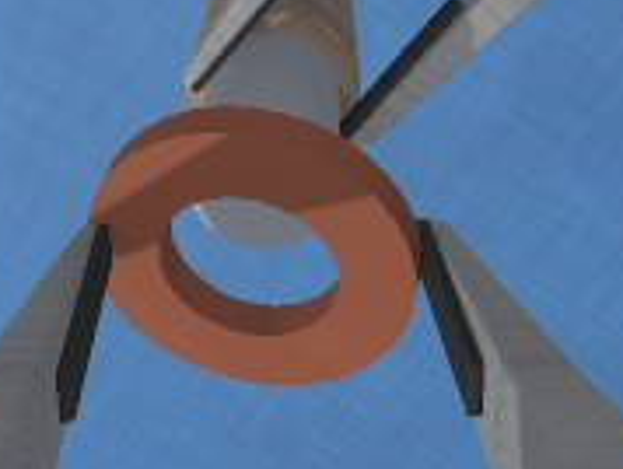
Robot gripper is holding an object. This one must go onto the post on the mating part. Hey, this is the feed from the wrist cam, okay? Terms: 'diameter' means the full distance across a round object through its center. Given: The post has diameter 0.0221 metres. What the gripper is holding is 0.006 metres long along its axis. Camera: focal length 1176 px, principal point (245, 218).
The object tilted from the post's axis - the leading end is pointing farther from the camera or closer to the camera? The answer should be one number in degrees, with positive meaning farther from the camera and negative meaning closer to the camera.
-15
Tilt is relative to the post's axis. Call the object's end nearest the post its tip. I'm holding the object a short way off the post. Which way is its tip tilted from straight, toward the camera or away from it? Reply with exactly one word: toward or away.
toward
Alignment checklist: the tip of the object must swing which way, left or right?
left
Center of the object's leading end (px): (257, 240)
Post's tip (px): (263, 180)
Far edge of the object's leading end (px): (252, 350)
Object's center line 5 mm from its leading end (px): (248, 266)
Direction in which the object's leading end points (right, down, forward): [0.24, -0.64, 0.73]
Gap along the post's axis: 17.8 mm
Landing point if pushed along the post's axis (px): (264, 180)
